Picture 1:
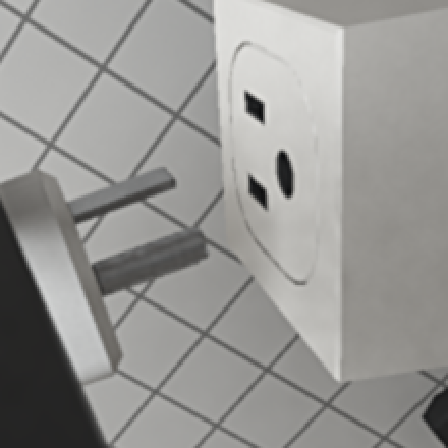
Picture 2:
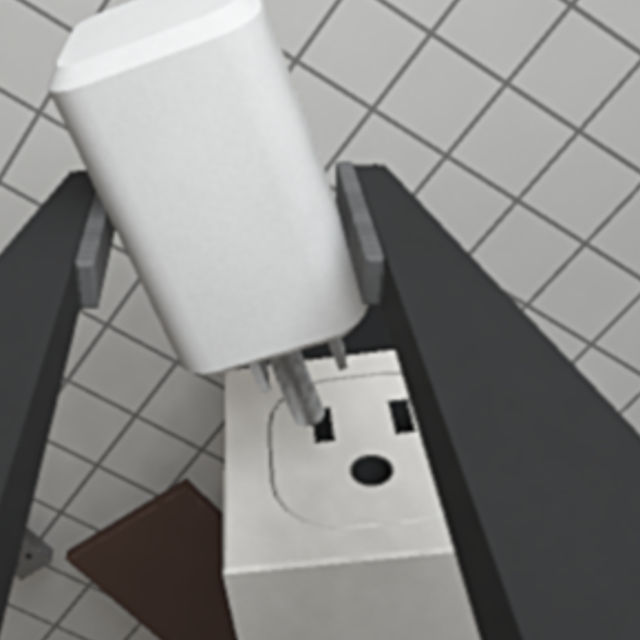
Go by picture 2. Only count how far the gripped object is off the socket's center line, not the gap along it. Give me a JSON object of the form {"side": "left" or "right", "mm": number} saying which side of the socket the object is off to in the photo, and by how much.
{"side": "left", "mm": 8.0}

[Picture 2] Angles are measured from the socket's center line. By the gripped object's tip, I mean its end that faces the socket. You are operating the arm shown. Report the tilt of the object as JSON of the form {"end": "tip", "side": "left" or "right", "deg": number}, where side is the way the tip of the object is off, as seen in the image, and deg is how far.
{"end": "tip", "side": "right", "deg": 11}

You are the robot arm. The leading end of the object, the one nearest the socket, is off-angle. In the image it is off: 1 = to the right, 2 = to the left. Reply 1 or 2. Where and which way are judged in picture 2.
1

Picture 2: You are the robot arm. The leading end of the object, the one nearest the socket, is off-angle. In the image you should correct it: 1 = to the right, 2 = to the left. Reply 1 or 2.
2
